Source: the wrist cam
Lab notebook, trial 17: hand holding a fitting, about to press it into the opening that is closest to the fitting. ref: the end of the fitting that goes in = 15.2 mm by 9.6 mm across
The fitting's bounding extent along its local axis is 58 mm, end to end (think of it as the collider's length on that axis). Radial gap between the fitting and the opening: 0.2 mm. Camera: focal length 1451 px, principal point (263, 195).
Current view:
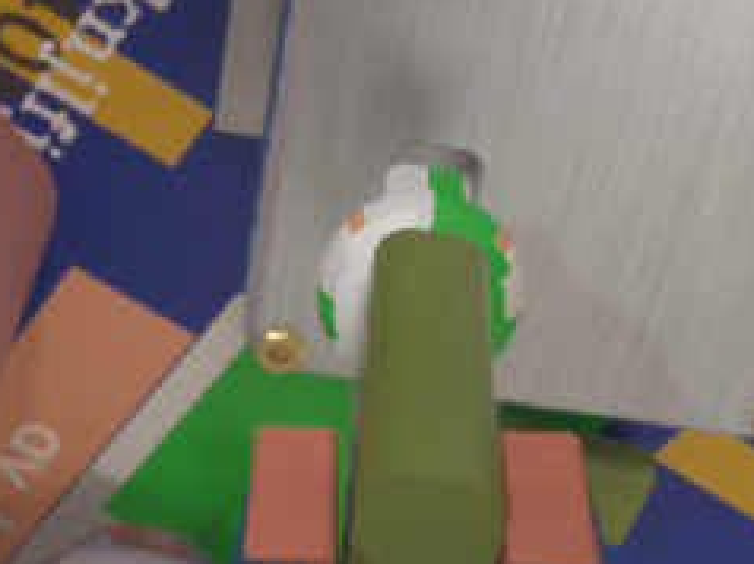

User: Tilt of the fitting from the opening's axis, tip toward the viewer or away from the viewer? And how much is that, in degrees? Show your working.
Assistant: If it were straight, the fitting would be seen about 34° from end-on
It's seen about 29° from end-on
Its tail end leans 34 - 29 = 5° toward the viewer, so its tip points away from the viewer
So: 5° away

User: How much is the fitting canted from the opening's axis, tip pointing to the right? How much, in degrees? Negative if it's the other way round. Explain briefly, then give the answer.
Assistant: Tip at (420, 223)
50 mm back along its center line: (416, 518)
If it were straight, that would be at (433, 552)
The difference has a component of 15.7 px to the left
At about 12.06 px/mm, that's 15.7 / 12.06 = 1.3 mm
Its tail end leans asin(1.3 / 50) = 1° that way, so its tip points to the right
So: 1

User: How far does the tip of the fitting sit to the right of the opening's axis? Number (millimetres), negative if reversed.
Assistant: -1.2

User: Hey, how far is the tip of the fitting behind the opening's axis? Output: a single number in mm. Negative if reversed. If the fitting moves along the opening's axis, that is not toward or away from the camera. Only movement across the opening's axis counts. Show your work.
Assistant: Tip at (420, 223), opening at (429, 204)
Gap along the axis ≈ 13.5 mm
Pushed straight in, it lands at (417, 161)
Its miss has a component of 44.2 px toward the viewer
Scale that way ≈ 6.96 px/mm
Offset = 44.2 / 6.96 = 6.4 mm
So: -6.4

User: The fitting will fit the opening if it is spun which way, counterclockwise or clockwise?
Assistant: clockwise

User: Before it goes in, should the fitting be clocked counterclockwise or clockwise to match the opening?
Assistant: clockwise
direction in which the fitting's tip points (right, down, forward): [0.10, -0.47, 0.88]
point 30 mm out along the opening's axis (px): (437, 358)
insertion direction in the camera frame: [0.07, -0.54, 0.84]
